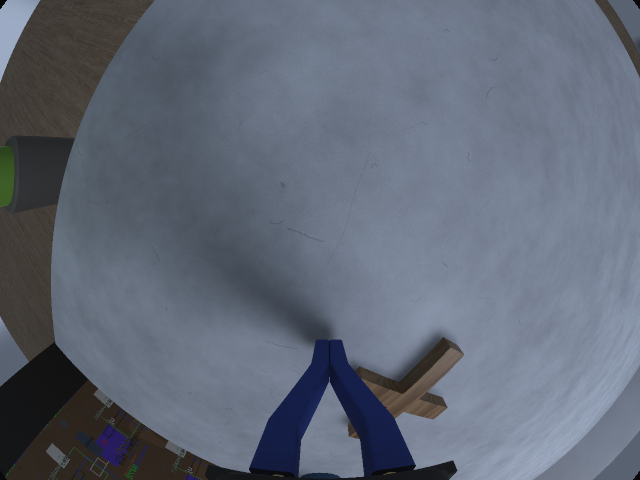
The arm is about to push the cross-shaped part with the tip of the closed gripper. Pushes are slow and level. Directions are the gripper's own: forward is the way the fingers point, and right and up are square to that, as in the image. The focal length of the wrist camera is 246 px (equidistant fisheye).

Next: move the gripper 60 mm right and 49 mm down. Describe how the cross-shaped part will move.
It slides along with almost no turn.
